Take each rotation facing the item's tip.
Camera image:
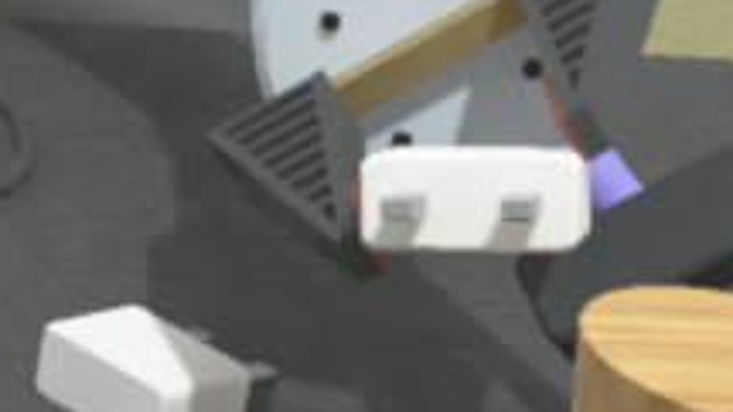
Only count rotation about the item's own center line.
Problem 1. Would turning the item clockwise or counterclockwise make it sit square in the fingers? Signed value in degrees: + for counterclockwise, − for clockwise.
+28
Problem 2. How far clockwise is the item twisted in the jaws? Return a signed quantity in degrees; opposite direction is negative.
+28
